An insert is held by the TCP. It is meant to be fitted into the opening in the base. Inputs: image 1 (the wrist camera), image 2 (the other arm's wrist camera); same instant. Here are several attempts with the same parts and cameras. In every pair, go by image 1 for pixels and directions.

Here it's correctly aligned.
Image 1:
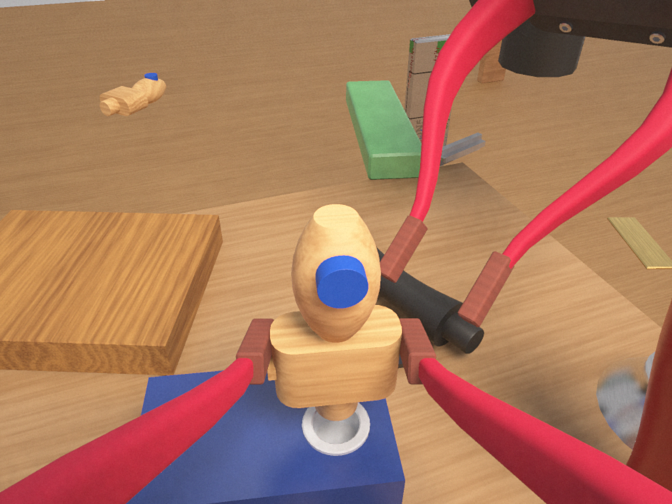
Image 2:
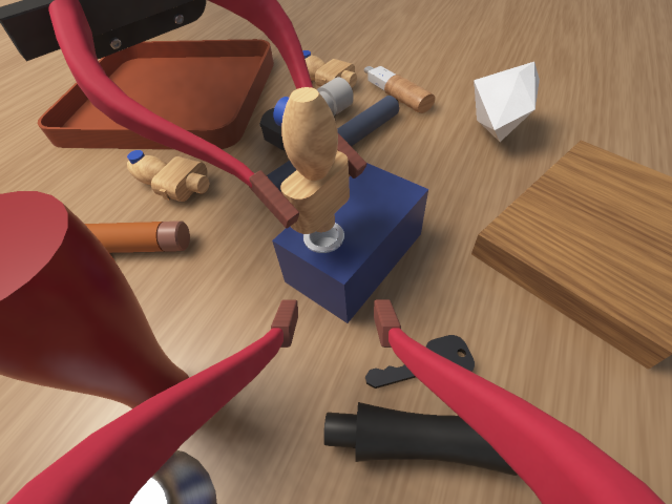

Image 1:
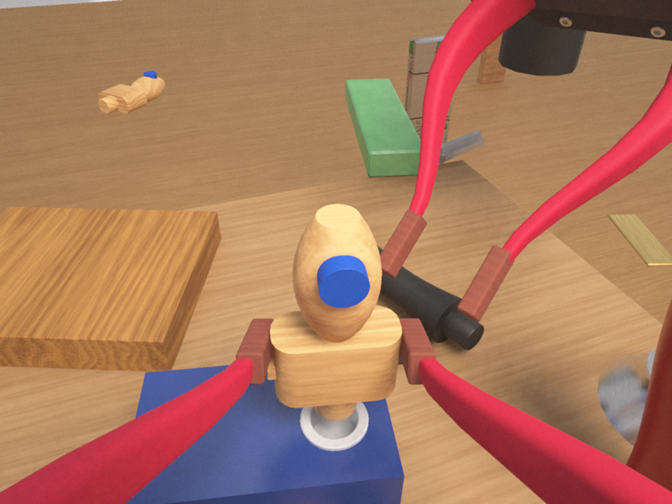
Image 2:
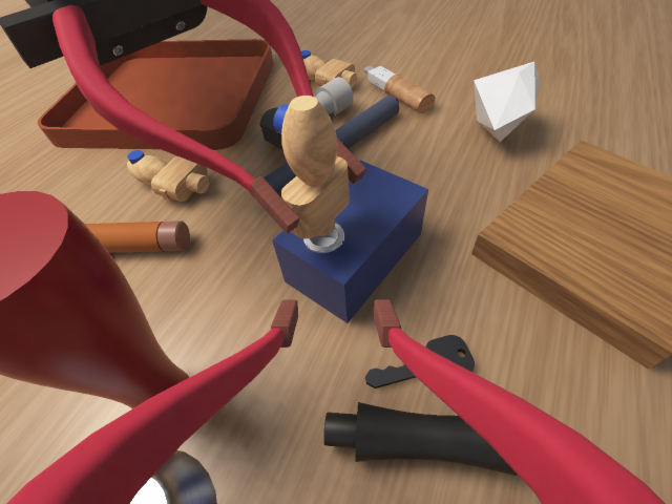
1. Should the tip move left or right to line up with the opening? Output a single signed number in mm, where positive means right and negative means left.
0

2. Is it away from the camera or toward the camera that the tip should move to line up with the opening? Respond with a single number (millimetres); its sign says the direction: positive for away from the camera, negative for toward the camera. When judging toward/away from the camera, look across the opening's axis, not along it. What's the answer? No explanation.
0
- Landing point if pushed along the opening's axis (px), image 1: [335, 416]
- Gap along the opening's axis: 6 mm

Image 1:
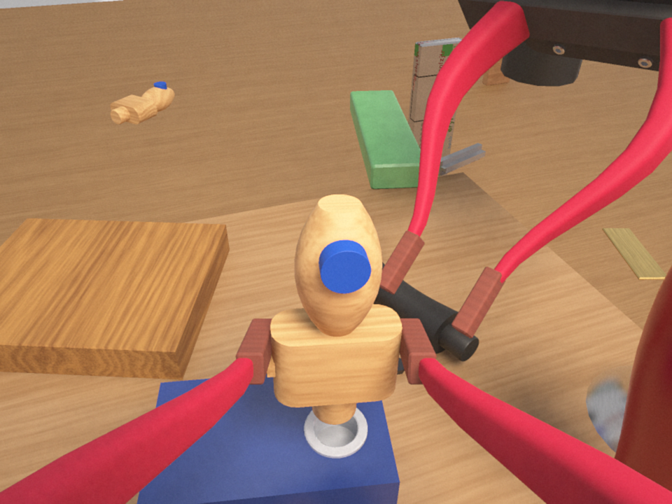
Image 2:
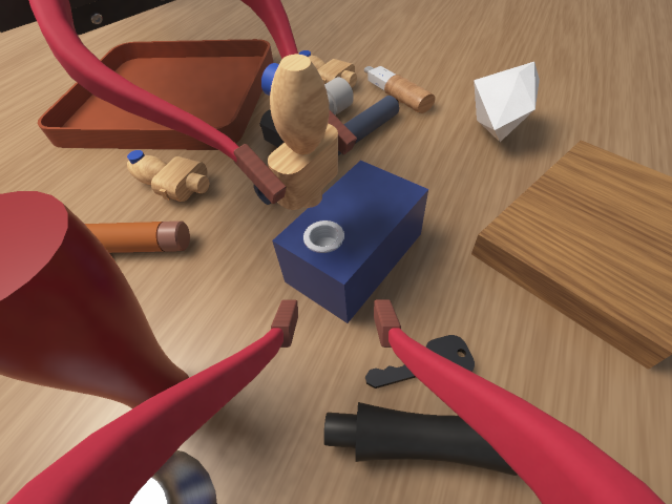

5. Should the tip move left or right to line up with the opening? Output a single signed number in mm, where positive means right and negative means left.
1

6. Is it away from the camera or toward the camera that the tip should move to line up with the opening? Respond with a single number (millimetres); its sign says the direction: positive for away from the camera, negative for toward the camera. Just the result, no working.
7
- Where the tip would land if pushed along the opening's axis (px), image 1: [334, 448]
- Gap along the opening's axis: 19 mm

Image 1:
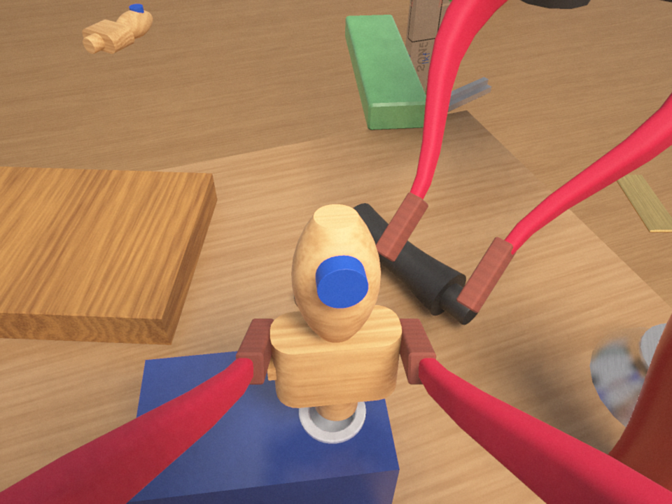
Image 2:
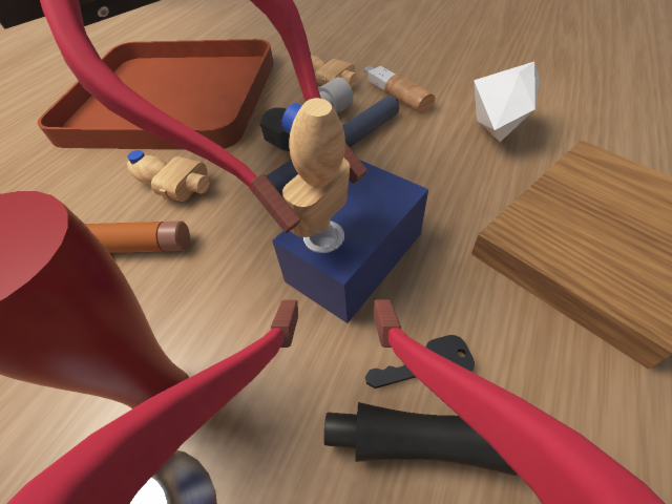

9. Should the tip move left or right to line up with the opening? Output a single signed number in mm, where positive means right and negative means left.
-1

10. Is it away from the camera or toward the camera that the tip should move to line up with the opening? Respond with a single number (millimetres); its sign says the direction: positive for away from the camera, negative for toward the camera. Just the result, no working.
2
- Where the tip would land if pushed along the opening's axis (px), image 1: [335, 416]
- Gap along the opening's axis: 7 mm
